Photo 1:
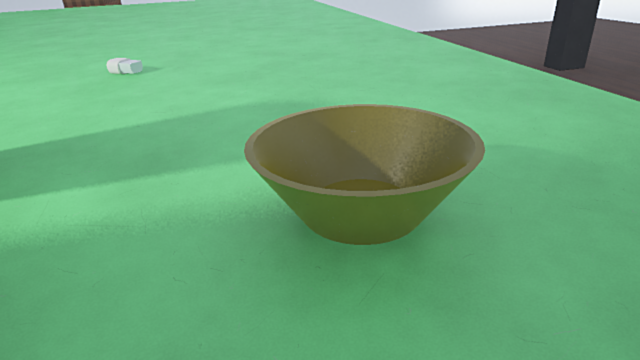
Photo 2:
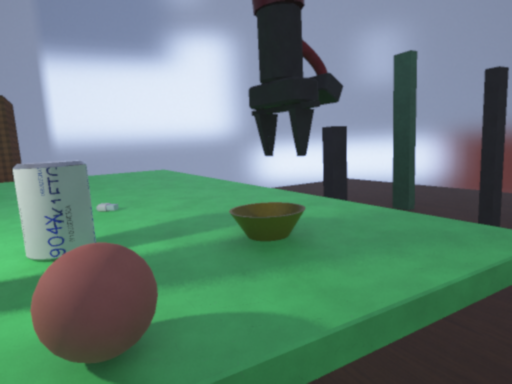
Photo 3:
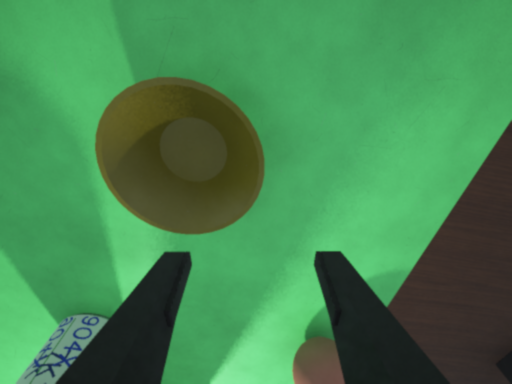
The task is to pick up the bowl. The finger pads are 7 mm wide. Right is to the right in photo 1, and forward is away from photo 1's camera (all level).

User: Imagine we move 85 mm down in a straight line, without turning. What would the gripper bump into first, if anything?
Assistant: Nothing
